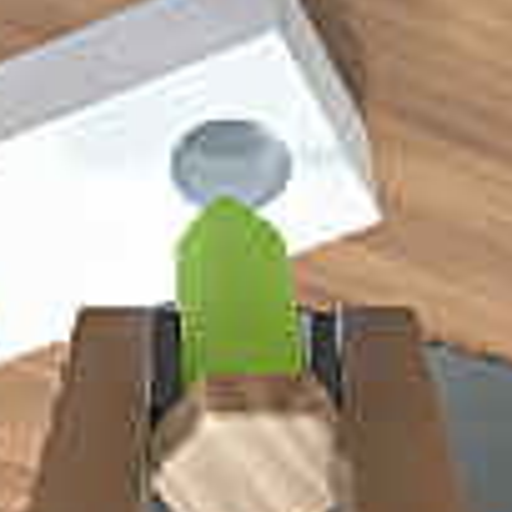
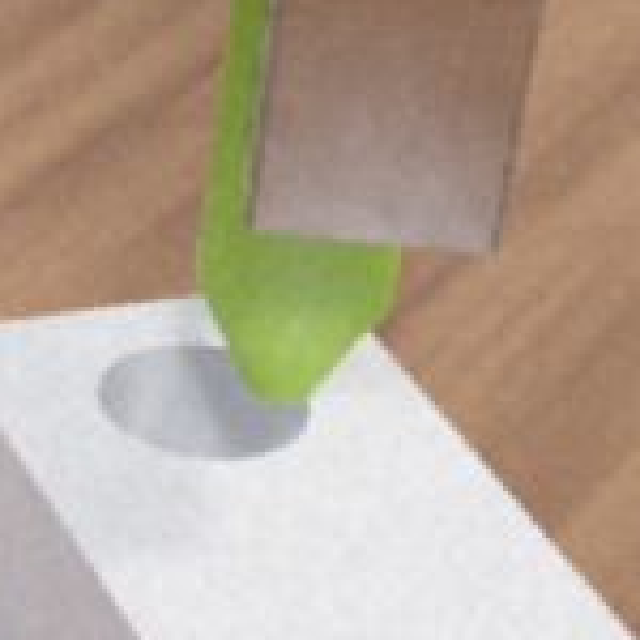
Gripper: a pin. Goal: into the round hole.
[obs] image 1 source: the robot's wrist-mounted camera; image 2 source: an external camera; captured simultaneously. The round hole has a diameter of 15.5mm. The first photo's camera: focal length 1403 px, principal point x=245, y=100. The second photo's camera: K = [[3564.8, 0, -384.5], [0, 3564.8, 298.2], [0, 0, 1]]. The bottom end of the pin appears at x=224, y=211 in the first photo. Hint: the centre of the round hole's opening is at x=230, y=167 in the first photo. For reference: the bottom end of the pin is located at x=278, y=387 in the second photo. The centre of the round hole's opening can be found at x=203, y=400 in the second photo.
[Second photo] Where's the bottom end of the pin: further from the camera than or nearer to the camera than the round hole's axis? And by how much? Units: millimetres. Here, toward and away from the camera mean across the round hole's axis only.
0 mm

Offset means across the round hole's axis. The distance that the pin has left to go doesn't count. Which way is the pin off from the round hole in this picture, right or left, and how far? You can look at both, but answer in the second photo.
Right, 5 mm

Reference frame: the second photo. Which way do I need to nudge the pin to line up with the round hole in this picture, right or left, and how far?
Left, 5 mm

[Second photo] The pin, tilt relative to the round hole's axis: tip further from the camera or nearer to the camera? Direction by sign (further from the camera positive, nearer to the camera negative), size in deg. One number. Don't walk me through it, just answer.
-4

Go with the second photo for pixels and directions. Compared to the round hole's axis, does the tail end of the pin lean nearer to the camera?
no
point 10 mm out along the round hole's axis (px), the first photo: x=231, y=218
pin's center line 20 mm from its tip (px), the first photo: x=237, y=322
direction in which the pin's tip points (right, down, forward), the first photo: [-0.08, -0.56, 0.82]
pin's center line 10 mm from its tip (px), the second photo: x=296, y=264
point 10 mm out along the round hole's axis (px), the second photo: x=219, y=283
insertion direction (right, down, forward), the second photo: [-0.02, 0.85, 0.53]
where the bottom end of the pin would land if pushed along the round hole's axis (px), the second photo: x=274, y=414
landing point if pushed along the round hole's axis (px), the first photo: x=224, y=200

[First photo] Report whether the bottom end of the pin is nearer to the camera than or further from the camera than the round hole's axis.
further

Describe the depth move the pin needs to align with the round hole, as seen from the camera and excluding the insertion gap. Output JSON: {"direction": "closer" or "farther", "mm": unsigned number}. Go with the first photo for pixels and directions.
{"direction": "closer", "mm": 5}
